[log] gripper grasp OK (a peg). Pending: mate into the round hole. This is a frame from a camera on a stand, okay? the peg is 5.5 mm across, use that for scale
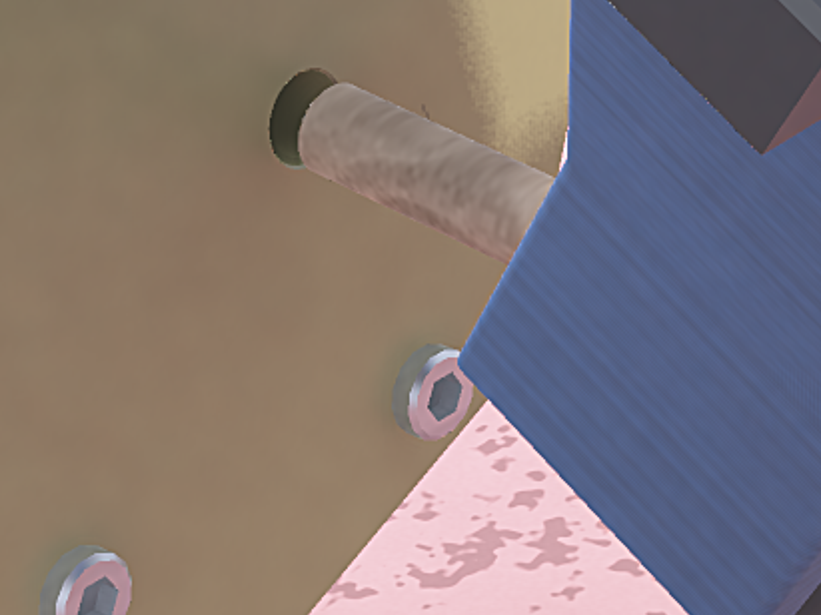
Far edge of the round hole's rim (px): (337, 128)
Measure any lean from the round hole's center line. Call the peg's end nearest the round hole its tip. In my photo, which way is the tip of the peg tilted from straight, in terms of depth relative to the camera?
Toward the camera
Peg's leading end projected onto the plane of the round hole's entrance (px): (305, 118)
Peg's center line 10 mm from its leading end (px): (453, 185)
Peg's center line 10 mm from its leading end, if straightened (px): (452, 166)
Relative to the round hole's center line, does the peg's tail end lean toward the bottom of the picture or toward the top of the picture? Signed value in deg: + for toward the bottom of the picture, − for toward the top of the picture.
5.7
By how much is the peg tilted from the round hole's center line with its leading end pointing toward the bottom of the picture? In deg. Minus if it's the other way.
-5.7
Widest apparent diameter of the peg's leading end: 79 px
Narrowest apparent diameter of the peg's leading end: 48 px
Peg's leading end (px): (326, 125)
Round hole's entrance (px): (306, 118)
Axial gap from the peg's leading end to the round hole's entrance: 1.7 mm
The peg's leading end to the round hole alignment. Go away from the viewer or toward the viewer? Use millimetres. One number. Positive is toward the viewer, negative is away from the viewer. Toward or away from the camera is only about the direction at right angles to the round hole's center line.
-0.1
